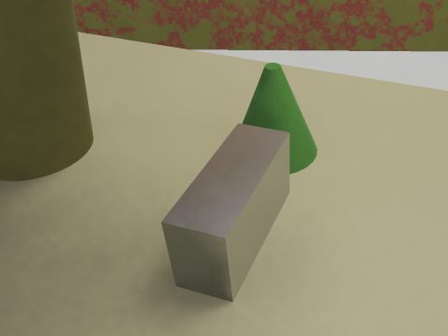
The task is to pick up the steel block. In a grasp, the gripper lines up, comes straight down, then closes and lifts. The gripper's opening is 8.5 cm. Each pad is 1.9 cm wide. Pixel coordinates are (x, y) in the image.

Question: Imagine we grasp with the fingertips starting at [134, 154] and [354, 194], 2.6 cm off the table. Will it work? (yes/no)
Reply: yes
